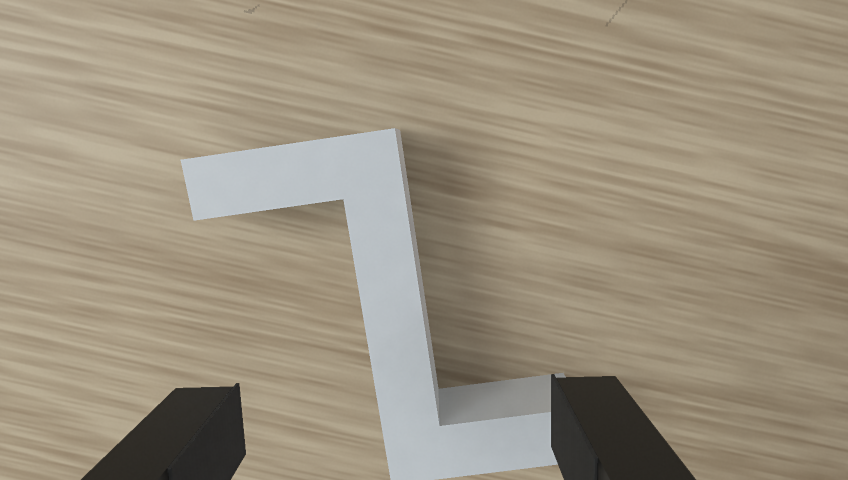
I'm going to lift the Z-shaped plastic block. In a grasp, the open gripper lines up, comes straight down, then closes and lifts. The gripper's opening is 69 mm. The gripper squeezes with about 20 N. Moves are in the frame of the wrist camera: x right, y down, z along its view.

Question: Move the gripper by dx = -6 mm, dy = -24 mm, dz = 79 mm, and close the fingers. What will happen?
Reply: It's held firmly, and lifts cleanly.

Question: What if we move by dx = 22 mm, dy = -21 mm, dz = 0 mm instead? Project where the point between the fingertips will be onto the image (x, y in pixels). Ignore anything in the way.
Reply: [493, 319]

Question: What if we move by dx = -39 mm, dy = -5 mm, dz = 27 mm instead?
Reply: [256, 364]

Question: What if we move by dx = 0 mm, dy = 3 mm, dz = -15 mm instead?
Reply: [392, 454]

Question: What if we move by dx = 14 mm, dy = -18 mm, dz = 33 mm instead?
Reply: [451, 316]

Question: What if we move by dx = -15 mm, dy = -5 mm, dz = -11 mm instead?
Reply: [320, 407]
